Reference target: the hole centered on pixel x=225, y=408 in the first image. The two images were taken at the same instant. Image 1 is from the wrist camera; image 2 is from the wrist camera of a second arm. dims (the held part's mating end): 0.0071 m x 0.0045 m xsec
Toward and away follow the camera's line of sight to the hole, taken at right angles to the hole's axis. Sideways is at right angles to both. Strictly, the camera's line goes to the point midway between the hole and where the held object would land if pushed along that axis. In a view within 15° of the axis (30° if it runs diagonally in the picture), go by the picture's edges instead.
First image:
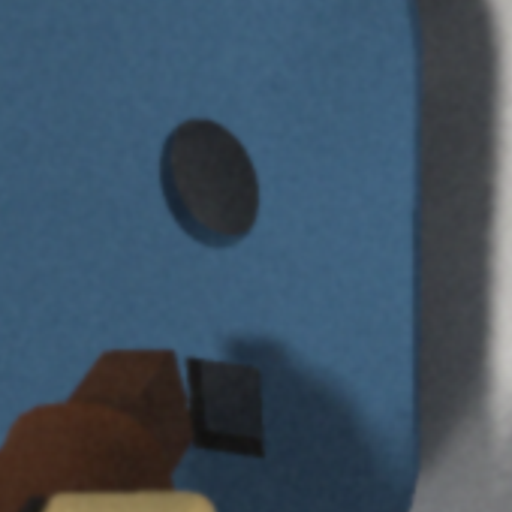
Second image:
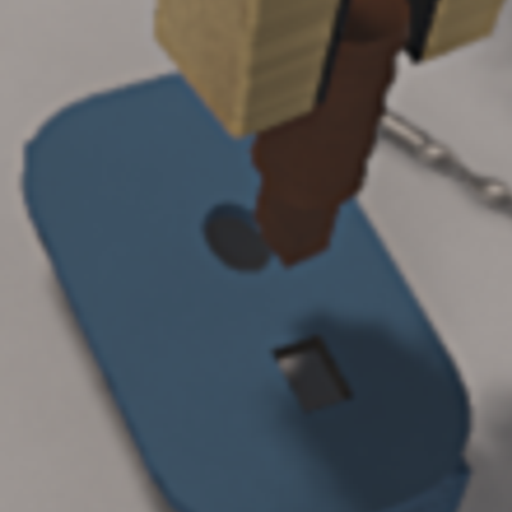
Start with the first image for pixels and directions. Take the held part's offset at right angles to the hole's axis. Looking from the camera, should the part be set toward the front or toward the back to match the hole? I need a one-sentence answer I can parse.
It should be set toward the back.

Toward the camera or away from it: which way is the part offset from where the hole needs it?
Toward

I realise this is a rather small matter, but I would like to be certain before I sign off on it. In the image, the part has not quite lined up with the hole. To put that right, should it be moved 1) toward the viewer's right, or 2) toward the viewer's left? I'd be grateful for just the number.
1

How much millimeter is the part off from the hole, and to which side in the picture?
4.9 mm to the left

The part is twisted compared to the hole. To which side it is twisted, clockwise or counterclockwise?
Counterclockwise

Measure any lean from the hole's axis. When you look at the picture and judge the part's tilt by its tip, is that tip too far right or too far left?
The tip is too far left.
